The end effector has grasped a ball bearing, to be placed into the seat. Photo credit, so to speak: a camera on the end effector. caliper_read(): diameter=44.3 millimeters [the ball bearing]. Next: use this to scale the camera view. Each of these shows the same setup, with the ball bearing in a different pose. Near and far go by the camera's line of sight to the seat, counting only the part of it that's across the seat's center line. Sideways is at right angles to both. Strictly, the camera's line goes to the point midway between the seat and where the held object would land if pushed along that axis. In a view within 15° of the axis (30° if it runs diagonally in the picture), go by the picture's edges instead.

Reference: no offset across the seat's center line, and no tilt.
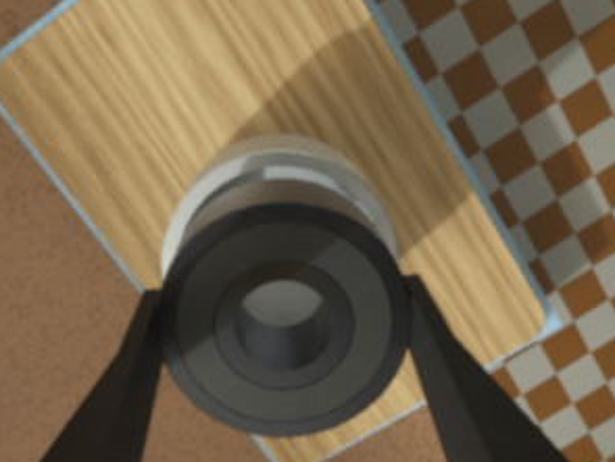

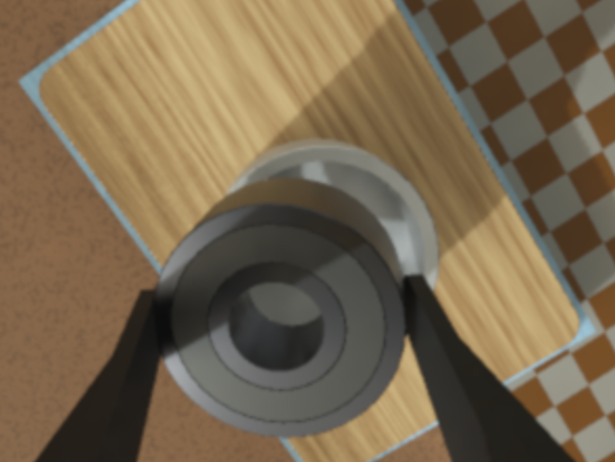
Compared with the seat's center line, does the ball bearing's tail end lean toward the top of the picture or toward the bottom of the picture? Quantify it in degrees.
Down, 6°
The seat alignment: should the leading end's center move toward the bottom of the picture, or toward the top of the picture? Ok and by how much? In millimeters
Up, 1.3 mm
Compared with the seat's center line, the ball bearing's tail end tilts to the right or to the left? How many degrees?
Left, 8°
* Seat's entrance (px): (322, 264)
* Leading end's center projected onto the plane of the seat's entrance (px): (288, 269)

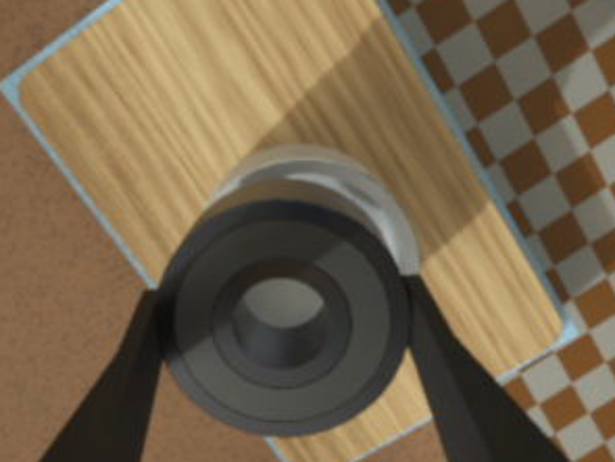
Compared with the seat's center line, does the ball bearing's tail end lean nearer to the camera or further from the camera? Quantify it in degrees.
0°
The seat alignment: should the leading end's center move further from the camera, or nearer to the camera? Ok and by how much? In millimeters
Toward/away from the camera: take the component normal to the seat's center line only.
Further, 1.9 mm
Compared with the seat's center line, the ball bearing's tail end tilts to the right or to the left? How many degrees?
Left, 3°
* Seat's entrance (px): (303, 275)
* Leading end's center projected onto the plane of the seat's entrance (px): (282, 269)

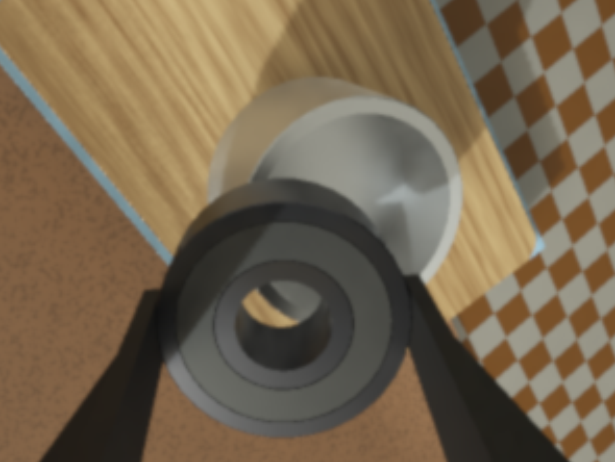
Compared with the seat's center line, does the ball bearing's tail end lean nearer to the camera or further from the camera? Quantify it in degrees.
Nearer, 16°
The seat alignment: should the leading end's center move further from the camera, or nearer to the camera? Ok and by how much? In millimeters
Further, 5.9 mm
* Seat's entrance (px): (355, 220)
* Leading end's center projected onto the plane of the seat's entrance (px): (270, 273)

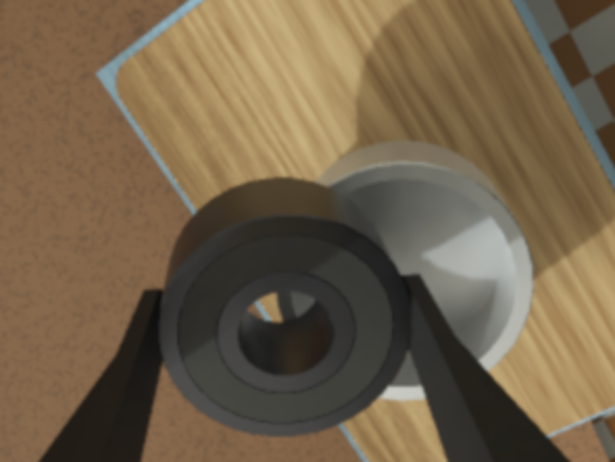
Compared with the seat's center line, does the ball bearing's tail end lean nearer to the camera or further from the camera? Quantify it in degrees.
Further, 3°
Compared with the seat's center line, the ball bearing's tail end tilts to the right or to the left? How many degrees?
Right, 13°
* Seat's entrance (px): (400, 288)
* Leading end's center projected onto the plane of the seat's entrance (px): (282, 275)

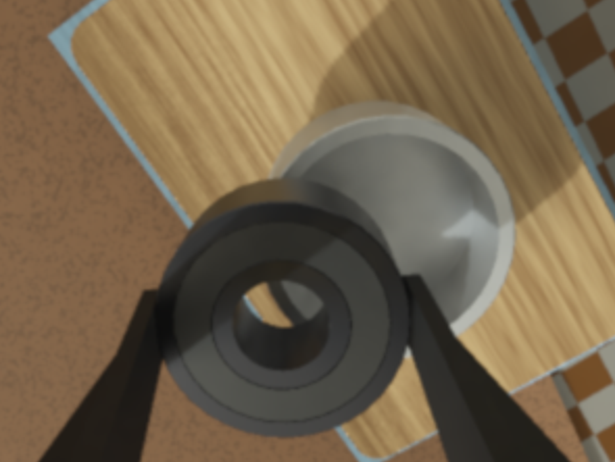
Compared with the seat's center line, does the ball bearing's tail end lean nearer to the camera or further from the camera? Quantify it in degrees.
Nearer, 2°
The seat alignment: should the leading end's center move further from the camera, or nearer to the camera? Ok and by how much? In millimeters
Nearer, 2.9 mm
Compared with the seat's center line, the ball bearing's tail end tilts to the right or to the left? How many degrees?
Left, 1°
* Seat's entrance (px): (386, 246)
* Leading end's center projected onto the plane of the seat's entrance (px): (284, 280)

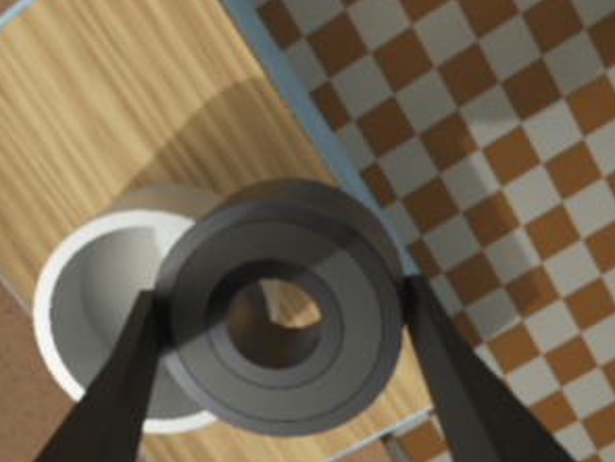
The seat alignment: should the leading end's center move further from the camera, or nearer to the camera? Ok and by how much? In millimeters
Further, 21.2 mm
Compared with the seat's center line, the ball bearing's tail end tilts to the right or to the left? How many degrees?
Left, 6°
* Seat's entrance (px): (150, 327)
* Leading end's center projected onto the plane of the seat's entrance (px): (292, 283)

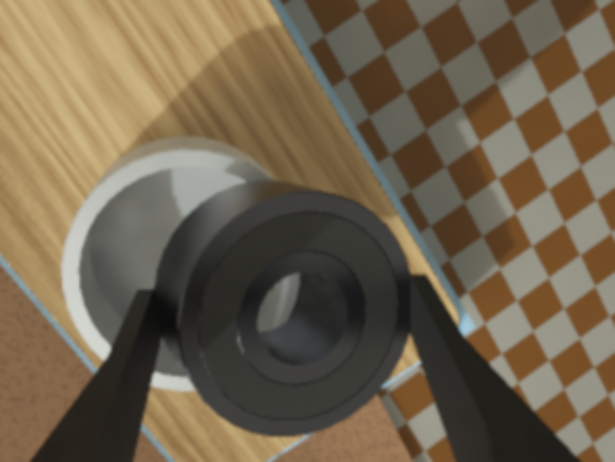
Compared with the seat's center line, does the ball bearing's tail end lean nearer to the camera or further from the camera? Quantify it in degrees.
0°
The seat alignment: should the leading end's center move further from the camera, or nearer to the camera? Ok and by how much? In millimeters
Nearer, 5.3 mm
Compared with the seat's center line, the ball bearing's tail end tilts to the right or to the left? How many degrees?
Right, 13°
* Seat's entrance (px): (191, 276)
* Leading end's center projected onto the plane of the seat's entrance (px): (260, 283)
